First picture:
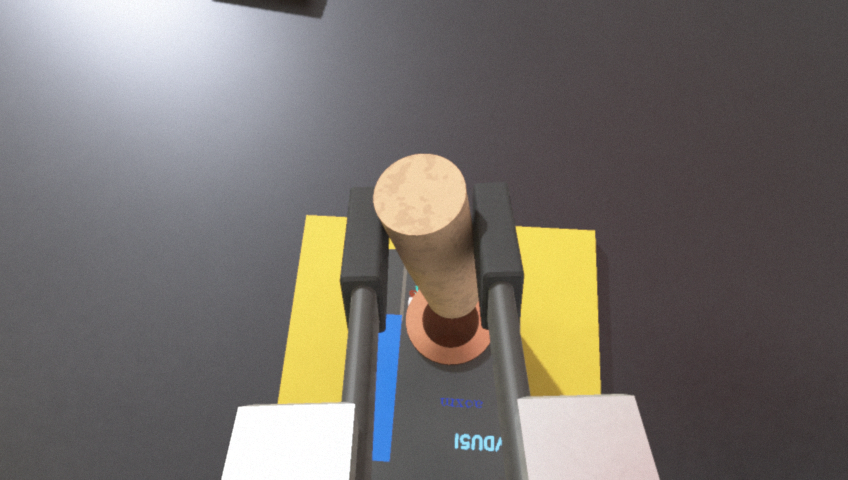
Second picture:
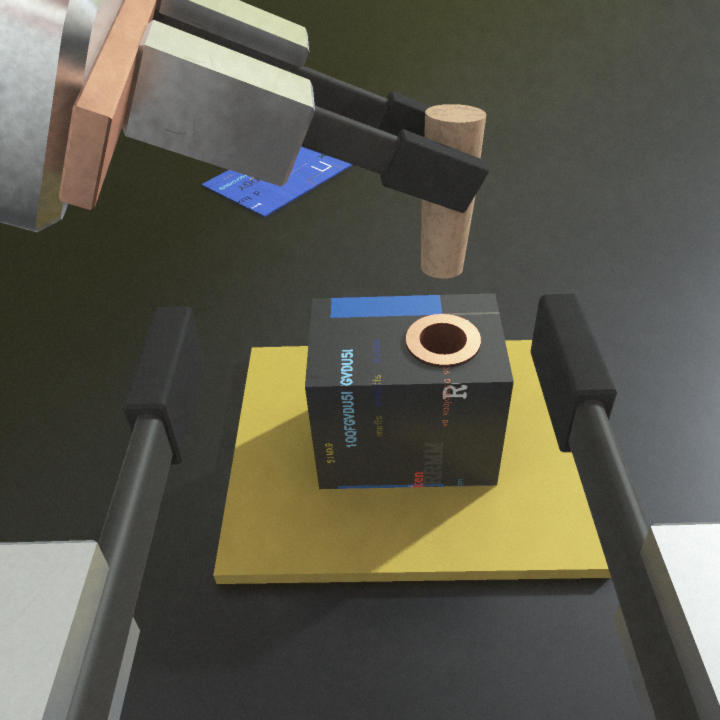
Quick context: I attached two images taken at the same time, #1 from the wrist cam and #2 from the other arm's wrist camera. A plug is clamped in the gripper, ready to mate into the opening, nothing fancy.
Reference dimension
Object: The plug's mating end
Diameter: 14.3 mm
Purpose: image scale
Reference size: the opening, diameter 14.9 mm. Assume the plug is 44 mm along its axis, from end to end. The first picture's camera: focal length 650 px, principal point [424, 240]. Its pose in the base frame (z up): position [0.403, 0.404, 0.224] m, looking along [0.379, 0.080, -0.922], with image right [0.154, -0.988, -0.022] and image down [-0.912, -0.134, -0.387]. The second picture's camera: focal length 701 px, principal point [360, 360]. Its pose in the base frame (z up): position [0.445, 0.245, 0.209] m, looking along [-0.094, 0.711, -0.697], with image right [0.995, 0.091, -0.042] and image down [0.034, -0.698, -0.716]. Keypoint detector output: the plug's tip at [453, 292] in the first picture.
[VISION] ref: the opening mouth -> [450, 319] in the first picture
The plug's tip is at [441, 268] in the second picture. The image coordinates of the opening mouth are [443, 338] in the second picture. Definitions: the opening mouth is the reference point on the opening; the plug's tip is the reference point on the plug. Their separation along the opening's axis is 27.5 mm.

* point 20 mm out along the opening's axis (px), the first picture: [452, 296]
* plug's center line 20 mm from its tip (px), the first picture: [440, 254]
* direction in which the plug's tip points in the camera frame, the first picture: [0.16, 0.44, 0.88]
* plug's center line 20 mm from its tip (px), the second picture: [447, 202]
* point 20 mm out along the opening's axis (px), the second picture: [445, 288]
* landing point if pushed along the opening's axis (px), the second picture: [438, 338]
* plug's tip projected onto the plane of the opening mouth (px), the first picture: [451, 325]
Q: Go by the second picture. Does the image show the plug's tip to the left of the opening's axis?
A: yes
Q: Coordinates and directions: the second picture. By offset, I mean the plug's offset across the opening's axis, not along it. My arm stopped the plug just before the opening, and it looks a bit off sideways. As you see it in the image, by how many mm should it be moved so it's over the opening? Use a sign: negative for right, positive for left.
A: -1.5 mm
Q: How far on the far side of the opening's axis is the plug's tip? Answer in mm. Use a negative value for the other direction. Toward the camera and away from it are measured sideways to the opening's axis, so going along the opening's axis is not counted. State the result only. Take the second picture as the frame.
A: -0.4
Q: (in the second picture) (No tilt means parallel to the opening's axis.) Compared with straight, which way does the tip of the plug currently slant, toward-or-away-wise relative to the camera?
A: Toward the camera
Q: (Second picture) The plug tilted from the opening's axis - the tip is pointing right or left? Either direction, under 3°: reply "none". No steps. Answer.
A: none
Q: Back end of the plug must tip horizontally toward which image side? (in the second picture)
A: Left
